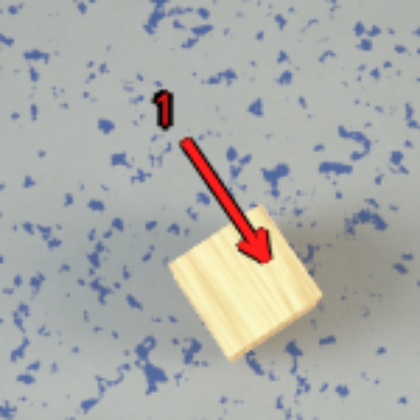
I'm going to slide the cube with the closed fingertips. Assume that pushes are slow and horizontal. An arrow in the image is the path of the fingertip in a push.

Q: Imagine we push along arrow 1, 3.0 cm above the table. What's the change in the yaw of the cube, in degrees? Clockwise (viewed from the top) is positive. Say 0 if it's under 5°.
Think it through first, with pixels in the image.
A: The push goes from (186, 142) to (264, 257).
In the image, it goes mostly down.
The center of mass is at (245, 286).
The push's line passes right of the center of mass.
Pushing down, right of the center of mass, turns it clockwise.
Answer: 37
